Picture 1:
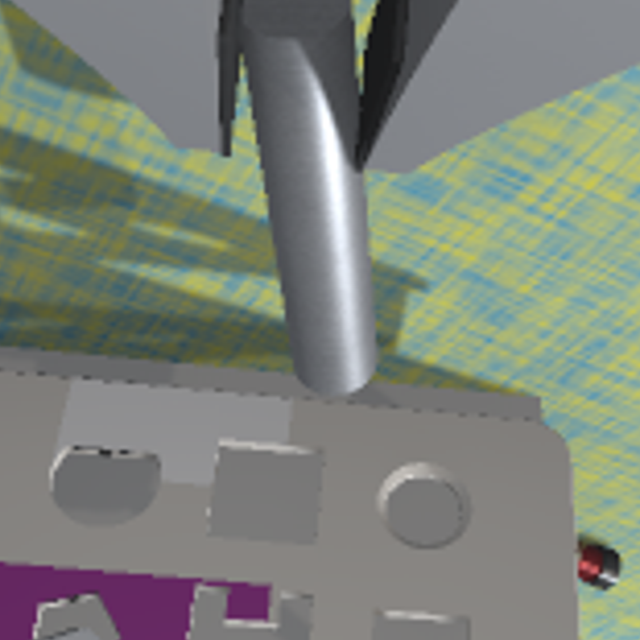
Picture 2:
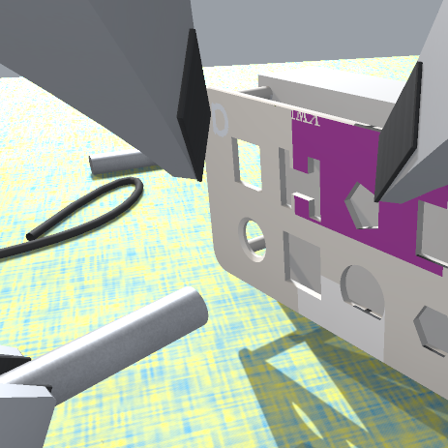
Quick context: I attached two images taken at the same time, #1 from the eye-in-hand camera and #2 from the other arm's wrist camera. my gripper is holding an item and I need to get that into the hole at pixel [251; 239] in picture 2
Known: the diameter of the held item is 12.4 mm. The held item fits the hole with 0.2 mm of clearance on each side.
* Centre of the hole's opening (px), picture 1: [425, 505]
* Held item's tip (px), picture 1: [335, 359]
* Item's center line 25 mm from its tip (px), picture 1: [322, 249]
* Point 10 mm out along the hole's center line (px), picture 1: [432, 476]
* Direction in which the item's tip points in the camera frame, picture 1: [0.03, 0.63, 0.78]
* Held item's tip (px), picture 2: [194, 306]
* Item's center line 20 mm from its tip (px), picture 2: [134, 336]
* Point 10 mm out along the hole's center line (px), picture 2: [226, 248]
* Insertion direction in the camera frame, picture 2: [0.73, -0.29, 0.62]
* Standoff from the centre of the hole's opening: 33.2 mm
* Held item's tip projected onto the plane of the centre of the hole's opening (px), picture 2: [284, 270]
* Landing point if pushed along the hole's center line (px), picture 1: [321, 468]
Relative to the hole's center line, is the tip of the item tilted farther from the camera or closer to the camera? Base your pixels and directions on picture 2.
Farther
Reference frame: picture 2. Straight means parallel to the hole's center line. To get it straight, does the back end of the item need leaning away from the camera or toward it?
Away from the camera
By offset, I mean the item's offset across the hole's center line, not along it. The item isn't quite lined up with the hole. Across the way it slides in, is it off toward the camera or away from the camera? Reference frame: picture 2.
toward
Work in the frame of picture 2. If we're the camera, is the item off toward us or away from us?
toward us
